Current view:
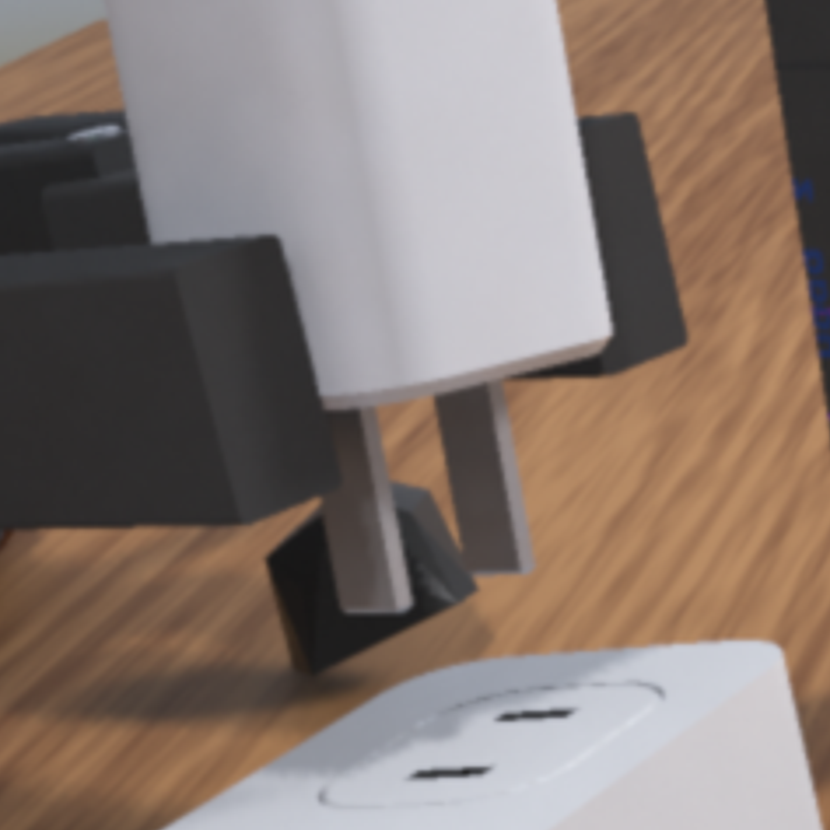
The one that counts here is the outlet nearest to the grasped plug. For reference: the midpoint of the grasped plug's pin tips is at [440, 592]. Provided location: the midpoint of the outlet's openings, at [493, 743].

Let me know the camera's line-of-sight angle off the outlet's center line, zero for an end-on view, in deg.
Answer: 75°
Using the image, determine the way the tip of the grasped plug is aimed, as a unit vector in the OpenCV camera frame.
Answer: [0.15, 0.96, 0.22]
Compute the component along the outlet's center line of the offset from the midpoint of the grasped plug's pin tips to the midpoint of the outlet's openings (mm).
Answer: 12.0 mm
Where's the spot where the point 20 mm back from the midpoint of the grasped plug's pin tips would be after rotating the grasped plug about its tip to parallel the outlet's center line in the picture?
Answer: [375, 334]
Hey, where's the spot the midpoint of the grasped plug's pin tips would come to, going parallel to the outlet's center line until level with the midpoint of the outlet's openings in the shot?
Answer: [477, 742]
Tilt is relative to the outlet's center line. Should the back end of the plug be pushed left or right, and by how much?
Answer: Left, 4°
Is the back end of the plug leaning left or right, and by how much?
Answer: Right, 4°
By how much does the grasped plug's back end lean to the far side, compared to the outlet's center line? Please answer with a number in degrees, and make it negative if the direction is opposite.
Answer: 5
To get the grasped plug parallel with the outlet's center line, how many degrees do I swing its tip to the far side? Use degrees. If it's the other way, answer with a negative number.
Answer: 5
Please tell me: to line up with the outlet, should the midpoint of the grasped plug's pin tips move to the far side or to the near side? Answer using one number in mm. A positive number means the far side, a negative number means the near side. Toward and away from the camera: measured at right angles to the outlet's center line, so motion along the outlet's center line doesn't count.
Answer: -1.4
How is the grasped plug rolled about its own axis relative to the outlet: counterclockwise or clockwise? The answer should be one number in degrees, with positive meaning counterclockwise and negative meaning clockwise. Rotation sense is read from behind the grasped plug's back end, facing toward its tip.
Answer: -14
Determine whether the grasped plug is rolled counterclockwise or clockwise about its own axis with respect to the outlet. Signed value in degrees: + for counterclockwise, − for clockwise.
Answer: -14
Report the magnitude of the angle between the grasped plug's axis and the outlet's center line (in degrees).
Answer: 6°
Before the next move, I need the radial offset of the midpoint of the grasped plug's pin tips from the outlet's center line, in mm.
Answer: 1.8 mm
